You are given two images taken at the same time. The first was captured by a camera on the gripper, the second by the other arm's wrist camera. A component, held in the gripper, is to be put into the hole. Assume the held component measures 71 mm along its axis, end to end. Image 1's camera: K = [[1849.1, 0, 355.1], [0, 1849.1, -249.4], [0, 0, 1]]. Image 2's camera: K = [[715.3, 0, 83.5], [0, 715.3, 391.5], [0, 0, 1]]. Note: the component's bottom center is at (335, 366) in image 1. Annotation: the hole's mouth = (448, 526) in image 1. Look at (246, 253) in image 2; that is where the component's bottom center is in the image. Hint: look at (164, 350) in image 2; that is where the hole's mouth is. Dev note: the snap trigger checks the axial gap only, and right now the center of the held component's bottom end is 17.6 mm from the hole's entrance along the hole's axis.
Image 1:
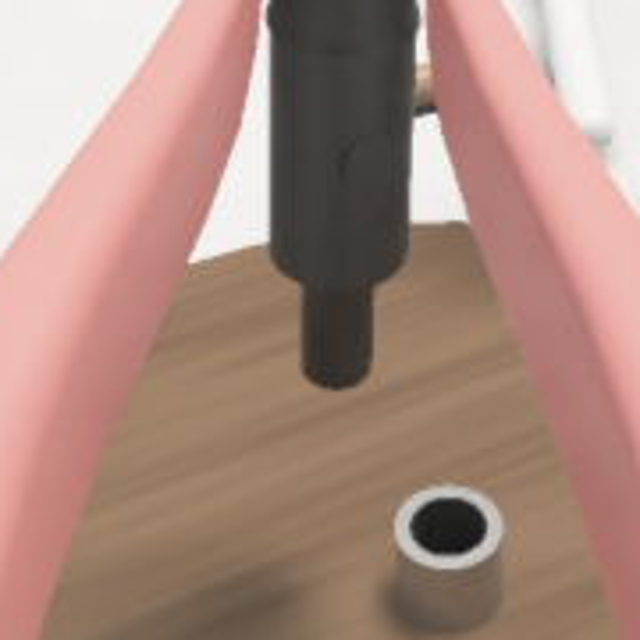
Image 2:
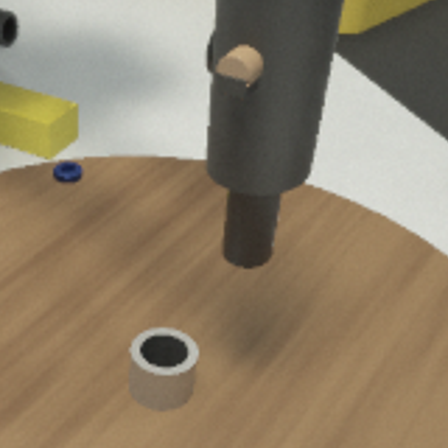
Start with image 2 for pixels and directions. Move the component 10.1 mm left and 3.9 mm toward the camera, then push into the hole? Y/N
No. Swing the component's upper end 3° right and 3° away from the camera, pivoting on its bottom. Then make that move, and guide it straight in.
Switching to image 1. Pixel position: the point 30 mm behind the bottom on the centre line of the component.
(341, 104)
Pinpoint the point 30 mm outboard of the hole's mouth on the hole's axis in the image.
(437, 281)
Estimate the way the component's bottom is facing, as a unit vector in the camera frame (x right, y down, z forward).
[-0.02, 0.93, 0.37]
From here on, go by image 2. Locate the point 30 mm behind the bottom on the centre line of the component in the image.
(273, 40)
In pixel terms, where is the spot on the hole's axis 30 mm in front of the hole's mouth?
(181, 183)
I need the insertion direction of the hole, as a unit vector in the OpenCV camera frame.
[0.01, 0.68, 0.73]
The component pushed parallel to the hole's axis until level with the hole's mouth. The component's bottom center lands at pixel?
(229, 342)
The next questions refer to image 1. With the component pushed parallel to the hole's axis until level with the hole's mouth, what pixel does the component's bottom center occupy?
(345, 505)
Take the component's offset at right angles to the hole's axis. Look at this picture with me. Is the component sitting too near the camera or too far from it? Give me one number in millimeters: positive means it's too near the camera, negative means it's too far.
-3.6 mm
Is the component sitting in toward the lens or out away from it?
out
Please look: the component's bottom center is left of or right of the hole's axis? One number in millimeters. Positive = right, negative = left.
-10.2
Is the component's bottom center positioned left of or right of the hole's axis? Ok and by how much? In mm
Left, 10.2 mm
